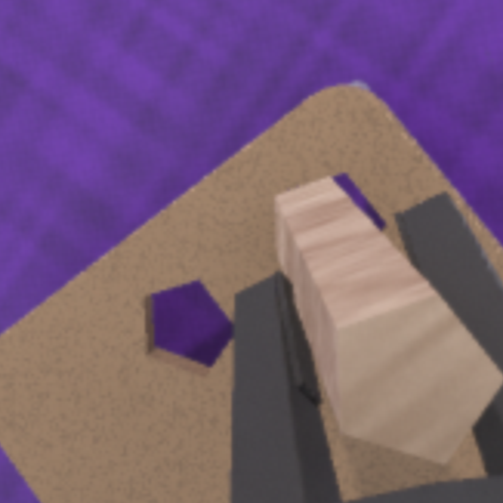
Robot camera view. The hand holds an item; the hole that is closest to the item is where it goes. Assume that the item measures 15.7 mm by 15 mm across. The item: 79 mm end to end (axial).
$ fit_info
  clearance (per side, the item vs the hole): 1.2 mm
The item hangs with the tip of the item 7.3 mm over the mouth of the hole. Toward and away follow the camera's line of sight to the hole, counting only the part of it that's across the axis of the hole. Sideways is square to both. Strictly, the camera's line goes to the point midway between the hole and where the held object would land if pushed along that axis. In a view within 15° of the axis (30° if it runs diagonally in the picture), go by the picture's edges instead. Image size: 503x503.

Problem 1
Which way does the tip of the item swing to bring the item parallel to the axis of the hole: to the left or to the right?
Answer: Right

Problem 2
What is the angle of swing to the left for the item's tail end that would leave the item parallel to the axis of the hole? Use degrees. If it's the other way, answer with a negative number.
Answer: +11

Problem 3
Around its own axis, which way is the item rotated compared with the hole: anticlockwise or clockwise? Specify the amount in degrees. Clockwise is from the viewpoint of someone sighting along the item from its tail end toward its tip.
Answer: 0 degrees

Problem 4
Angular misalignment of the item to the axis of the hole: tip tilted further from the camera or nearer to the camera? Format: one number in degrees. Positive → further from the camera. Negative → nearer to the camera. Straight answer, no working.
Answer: +9

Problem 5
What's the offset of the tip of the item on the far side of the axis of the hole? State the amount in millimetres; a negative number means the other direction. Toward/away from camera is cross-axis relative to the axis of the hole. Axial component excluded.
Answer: -0.9

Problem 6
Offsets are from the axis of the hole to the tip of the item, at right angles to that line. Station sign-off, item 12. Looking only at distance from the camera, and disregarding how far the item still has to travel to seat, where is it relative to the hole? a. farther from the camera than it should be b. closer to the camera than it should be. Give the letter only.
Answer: b

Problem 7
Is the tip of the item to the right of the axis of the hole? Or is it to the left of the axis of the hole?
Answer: Left

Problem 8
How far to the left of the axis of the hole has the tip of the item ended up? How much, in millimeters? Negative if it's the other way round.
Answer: +2.2

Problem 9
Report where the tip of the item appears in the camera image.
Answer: (316, 223)

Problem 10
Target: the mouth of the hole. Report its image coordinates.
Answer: (330, 224)

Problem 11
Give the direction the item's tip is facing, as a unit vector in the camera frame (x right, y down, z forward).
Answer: [0.09, -0.01, 1.00]

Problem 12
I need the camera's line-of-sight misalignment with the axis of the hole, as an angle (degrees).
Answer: 15

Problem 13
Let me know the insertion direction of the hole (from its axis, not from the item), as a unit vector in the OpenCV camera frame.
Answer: [0.32, -0.08, 0.94]

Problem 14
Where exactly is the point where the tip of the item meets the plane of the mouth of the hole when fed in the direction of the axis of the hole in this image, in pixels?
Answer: (321, 213)
